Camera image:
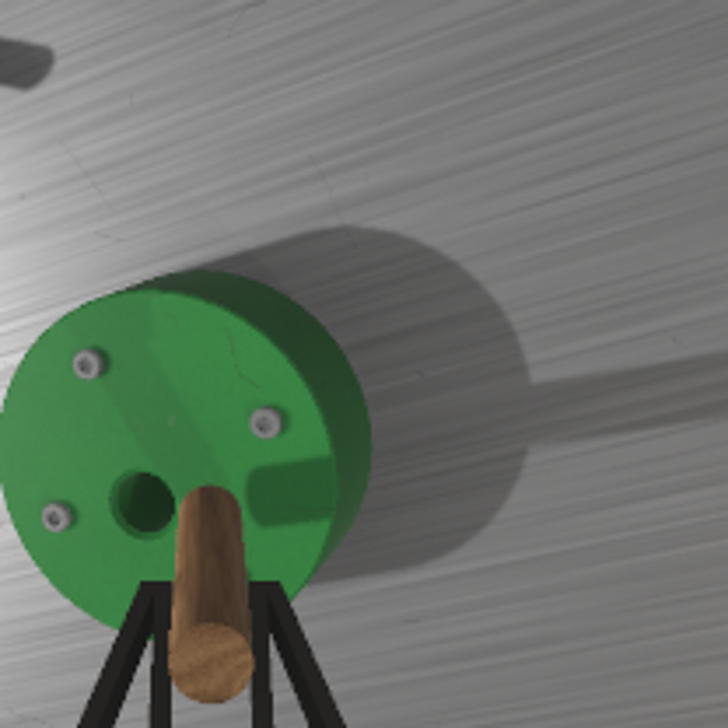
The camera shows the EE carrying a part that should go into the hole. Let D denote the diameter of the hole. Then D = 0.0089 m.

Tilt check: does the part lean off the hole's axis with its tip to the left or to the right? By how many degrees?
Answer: left, 20 degrees
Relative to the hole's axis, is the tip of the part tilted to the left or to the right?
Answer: left
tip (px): [210, 515]
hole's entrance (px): [143, 504]
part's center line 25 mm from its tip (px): [210, 578]
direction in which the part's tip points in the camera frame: [0.01, -0.16, 0.99]
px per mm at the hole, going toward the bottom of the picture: 6.8
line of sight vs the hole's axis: 28 degrees
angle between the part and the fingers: 23 degrees
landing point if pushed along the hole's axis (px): [222, 505]
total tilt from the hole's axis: 20 degrees
